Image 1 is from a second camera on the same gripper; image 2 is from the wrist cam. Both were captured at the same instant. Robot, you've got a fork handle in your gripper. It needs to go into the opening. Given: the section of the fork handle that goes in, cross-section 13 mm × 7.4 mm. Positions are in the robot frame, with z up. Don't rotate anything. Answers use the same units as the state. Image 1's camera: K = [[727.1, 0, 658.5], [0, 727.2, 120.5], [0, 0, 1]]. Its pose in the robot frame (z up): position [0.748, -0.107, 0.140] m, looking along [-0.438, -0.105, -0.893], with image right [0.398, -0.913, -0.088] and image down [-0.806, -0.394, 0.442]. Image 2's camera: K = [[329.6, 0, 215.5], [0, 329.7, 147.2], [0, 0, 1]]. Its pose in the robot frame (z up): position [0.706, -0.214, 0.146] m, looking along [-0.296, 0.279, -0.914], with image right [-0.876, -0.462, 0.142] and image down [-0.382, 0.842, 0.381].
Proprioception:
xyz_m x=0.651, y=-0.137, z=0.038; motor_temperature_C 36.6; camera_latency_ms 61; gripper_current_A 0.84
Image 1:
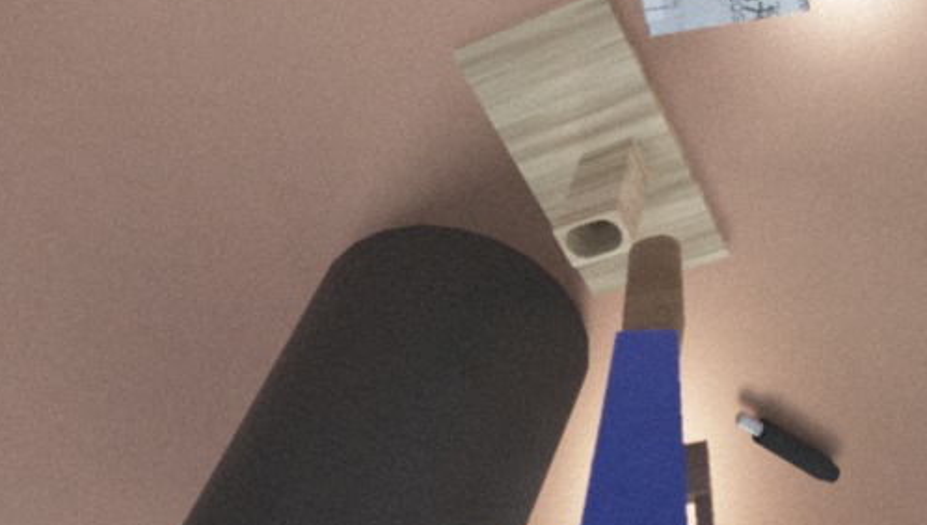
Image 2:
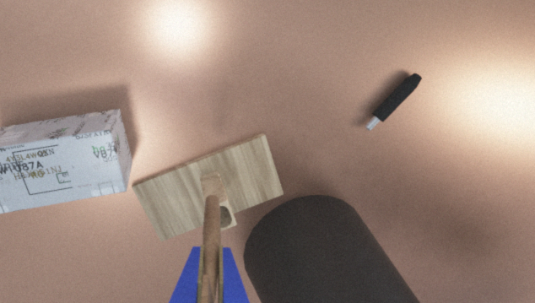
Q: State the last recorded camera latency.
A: 61 ms
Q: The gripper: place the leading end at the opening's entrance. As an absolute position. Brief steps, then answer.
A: Now at x=0.651, y=-0.137, z=0.038
Move by x=-0.015, y=0.013, z=-0.012
x: 0.651 - 0.015 = 0.636
y: -0.137 + 0.013 = -0.124
z: 0.038 - 0.012 = 0.026
Answer: x=0.636, y=-0.124, z=0.026
